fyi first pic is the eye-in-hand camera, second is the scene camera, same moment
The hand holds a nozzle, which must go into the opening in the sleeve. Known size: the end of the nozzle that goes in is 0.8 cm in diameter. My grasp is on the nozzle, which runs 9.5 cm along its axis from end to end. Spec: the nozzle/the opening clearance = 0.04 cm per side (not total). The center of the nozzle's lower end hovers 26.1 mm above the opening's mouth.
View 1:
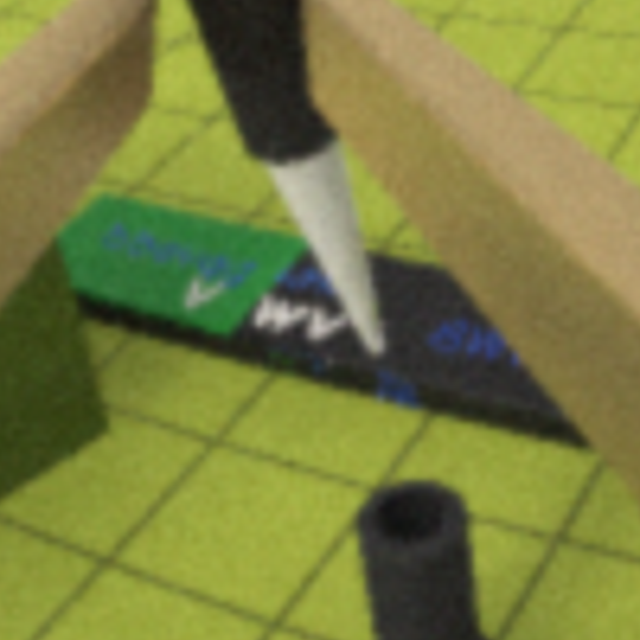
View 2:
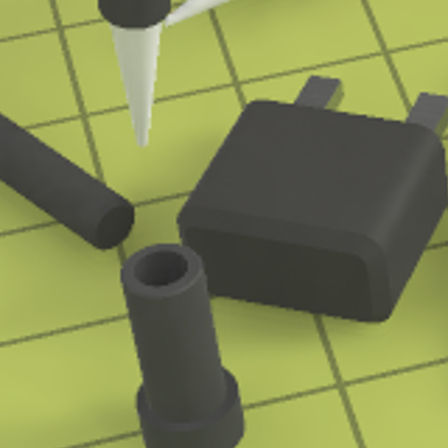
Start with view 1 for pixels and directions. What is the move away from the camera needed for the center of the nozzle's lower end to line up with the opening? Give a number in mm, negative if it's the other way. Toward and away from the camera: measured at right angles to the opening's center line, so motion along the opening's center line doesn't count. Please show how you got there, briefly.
View 1: tip at (377, 348), opening at (411, 515)
View 2: tip at (142, 142), opening at (161, 268)
Let g be the gap along the axis, d the offset away from view 1's camera, and s the offset to the right in view 1
s ≈ -1.2 mm
In view 1 it looks 18.1 mm out along the axis: 0.71 g + 0.71 d = 18.1
In view 2 it looks 19.4 mm out along the axis: 0.76 g - 0.38 d + 0.52 s = 19.4
Solving: g = 26.1 mm, d = -0.6 mm
=> +0.6
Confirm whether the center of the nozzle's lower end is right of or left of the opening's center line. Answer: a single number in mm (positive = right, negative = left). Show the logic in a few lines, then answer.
Tip at (377, 348), opening at (411, 515)
Gap along the axis ≈ 26.1 mm
Pushed straight in, it lands at (401, 519)
Its miss has a component of 10.4 px left
Scale that way ≈ 8.67 px/mm
Offset = 10.4 / 8.67 = 1.2 mm
=> -1.2
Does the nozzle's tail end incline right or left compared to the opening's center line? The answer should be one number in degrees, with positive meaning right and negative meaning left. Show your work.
Tip at (377, 348)
30 mm back along its center line: (290, 117)
If it were straight, that would be at (342, 105)
The difference has a component of 53.2 px left
At about 10.46 px/mm, that's 53.2 / 10.46 = 5.1 mm
Its tail end leans asin(5.1 / 30) = 10° that way, so its tip points right
=> -10
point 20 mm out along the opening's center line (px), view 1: (394, 387)
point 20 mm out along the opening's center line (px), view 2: (141, 171)
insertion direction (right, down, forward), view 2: [0.02, 0.72, 0.70]
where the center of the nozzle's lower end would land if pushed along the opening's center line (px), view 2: (168, 270)
